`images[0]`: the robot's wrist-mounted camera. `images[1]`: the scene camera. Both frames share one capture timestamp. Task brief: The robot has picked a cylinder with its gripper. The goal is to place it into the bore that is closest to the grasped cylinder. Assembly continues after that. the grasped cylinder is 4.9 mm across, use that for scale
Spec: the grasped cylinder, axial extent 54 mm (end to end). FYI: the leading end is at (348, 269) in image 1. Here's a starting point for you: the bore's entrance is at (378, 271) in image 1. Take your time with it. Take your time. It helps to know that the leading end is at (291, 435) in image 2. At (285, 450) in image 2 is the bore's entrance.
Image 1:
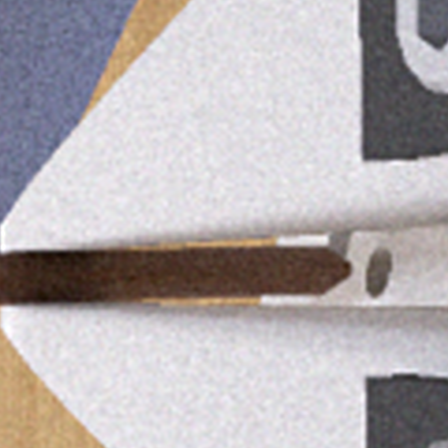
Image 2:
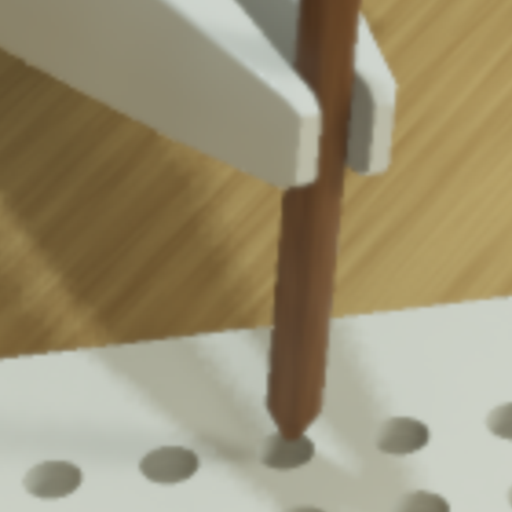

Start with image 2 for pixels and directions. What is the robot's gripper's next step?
Tilt the cylinder's back end 8 degrees to the left and 8 degrees nearer to the camera, pivoting on its leading end. Shift the cylinder 0.6 mm to the left and 1.1 mm further from the camera. Then push it straight in.
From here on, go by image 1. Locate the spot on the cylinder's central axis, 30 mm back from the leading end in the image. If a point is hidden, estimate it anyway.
(49, 277)
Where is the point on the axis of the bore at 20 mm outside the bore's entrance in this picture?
(178, 238)
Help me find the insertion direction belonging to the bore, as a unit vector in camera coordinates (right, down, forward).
[0.98, 0.15, 0.15]
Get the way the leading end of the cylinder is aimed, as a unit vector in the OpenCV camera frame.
[0.97, -0.03, 0.22]
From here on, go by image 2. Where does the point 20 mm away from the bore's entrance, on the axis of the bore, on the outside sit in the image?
(272, 263)
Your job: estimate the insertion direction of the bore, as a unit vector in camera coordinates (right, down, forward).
[0.04, 0.71, 0.70]
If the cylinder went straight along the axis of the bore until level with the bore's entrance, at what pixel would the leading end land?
(292, 457)
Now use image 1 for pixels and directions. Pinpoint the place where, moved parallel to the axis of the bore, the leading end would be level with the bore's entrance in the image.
(372, 273)
